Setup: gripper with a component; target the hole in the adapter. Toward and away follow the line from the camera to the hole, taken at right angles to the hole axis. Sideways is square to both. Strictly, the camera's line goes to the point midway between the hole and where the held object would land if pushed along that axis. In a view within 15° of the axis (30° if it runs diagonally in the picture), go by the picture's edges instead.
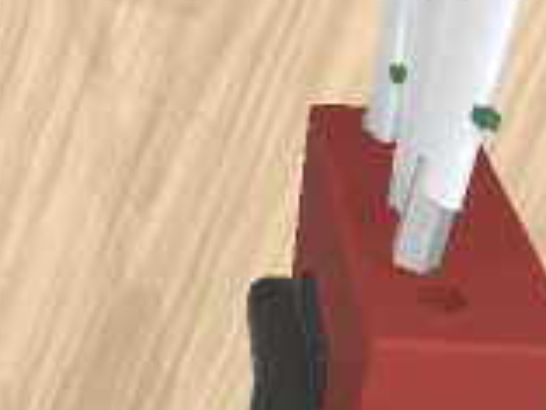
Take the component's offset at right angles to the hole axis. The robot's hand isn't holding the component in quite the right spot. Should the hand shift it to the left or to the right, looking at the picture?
It should shift it to the right.

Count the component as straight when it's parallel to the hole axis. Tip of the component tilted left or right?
Left

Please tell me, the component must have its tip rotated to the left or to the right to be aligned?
To the right.

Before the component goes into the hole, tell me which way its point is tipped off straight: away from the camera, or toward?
Toward

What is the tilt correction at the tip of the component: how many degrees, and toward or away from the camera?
5.8° away from the camera

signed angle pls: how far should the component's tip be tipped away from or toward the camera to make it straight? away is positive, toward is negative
+5.8°
